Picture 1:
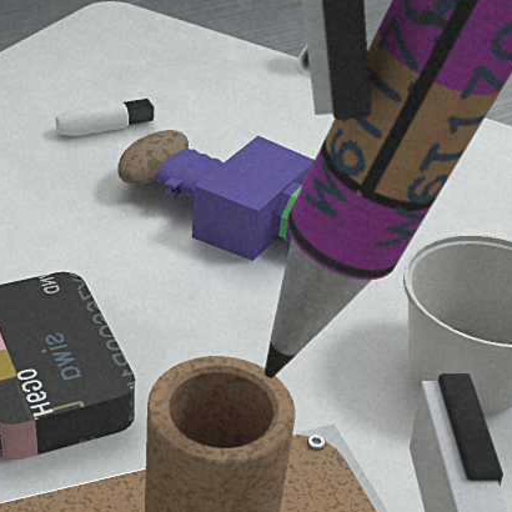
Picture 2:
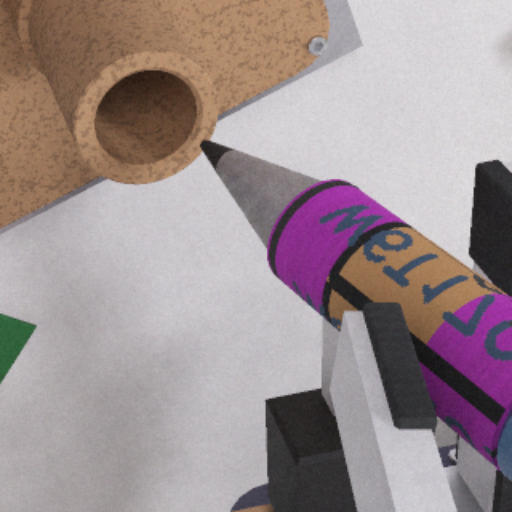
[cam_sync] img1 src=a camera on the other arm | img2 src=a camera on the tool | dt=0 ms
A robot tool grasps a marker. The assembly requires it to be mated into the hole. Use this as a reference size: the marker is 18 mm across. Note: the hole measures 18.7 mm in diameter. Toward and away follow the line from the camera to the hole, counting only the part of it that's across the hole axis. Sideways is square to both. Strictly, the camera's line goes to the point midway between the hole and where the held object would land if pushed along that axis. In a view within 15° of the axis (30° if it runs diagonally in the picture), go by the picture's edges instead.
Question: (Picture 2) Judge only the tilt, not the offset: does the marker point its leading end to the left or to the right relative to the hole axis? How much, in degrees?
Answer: 14° left
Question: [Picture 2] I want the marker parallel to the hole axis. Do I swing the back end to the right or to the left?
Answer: left
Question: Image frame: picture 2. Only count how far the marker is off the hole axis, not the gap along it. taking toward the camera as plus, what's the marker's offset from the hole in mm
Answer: -4.2 mm
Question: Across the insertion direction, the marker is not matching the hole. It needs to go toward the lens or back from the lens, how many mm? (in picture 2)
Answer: Toward the lens, 4.2 mm.
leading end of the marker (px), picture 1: (269, 374)
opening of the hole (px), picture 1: (221, 405)
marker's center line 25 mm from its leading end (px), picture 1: (326, 267)
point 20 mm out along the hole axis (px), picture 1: (229, 321)
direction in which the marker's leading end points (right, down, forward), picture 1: [-0.31, 0.71, 0.63]
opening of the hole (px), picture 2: (147, 120)
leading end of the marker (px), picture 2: (204, 144)
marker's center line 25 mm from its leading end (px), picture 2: (292, 213)
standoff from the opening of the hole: 9.4 mm
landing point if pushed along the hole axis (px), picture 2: (188, 119)
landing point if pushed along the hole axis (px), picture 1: (264, 412)
